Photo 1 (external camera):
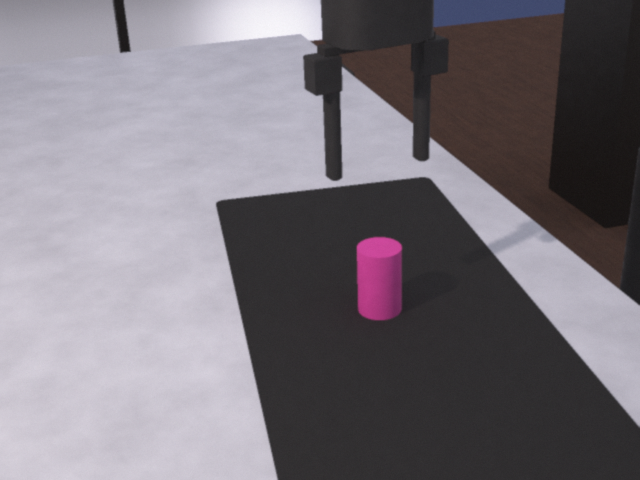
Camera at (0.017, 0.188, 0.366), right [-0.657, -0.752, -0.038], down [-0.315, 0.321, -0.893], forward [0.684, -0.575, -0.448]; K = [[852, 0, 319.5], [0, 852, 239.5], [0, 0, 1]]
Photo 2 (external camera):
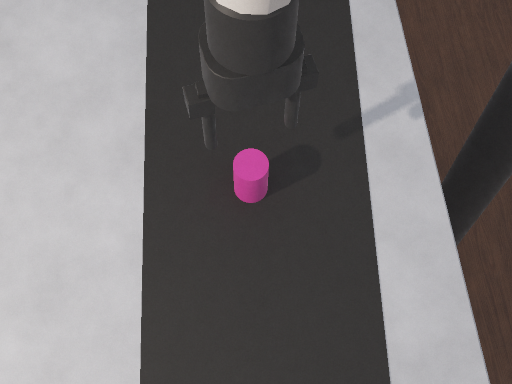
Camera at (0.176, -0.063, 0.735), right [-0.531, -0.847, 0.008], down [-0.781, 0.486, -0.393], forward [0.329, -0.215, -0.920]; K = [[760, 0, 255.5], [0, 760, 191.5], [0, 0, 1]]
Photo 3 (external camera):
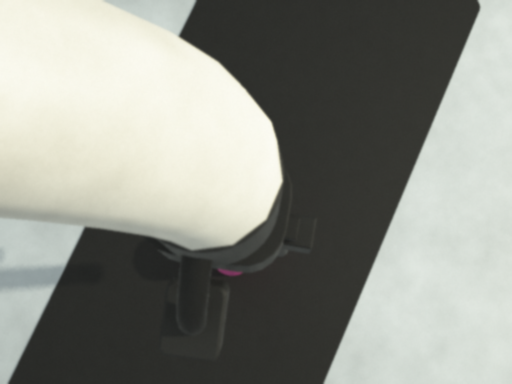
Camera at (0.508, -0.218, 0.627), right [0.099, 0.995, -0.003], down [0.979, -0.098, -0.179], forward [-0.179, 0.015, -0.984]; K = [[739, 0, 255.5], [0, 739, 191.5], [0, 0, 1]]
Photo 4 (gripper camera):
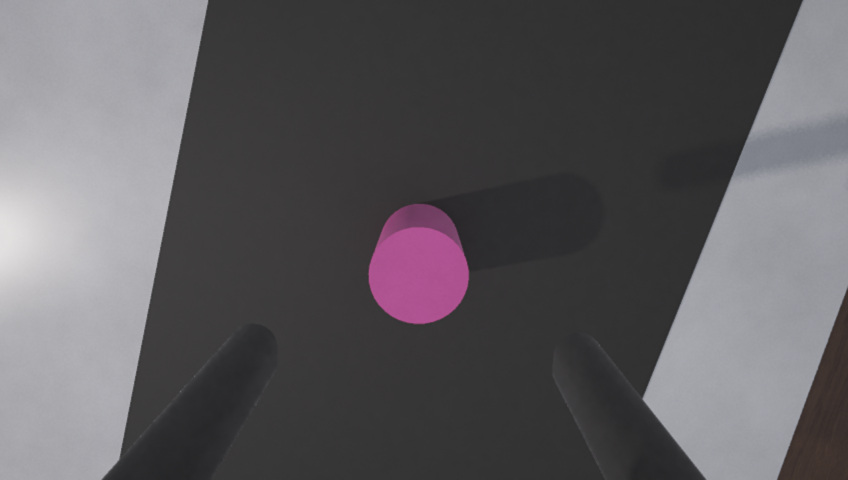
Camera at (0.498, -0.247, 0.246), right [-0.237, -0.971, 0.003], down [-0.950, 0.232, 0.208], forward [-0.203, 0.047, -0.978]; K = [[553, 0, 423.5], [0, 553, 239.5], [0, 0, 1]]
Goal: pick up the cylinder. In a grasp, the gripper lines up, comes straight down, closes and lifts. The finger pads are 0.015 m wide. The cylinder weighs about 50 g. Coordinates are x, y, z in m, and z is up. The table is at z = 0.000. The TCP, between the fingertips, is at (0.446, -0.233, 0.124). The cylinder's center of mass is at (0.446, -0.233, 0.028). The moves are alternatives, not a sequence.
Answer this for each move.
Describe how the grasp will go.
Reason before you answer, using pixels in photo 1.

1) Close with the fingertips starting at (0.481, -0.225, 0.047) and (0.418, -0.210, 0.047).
Open fingertips: (342, 248) and (383, 280)
Their height above the table: 0.047 m
Way in: clear.
The fingers overlap it by 0.010 m from their tips.
They only catch its edge, so the first finger pushes it aside.
Answer: A finger catches its edge, and pushes it aside.

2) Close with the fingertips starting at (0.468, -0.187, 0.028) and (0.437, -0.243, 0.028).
Open fingertips: (318, 289) and (395, 278)
Their height above the table: 0.028 m
Way in: a finger hits the cylinder at (399, 244).
Answer: A finger hits the cylinder on the way in.

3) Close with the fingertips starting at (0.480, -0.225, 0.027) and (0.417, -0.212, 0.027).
Open fingertips: (343, 269) and (386, 302)
Their height above the table: 0.027 m
Way in: clear.
The fingers overlap it by 0.029 m from their tips.
They meet a corner or a slope.
That's too steep for friction to hold.
Answer: It slips out as the fingers close.
